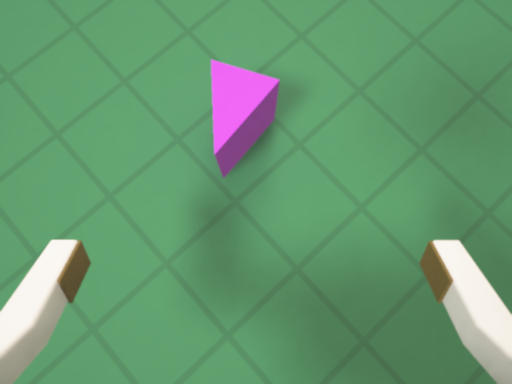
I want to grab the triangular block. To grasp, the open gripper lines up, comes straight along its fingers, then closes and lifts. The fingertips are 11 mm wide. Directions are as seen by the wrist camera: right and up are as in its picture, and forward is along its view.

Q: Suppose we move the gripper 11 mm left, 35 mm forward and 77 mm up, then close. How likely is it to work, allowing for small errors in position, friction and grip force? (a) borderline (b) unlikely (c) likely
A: b

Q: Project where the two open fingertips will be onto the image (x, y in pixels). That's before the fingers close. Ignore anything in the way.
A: (99, 55) and (358, 56)

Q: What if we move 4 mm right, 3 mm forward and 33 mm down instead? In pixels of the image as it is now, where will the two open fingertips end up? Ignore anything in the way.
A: (103, 348) and (432, 347)

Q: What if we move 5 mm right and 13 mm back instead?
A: (81, 259) and (459, 259)

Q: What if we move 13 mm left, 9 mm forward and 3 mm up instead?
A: (63, 237) and (375, 237)

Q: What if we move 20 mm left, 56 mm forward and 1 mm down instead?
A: (101, 235) and (328, 235)
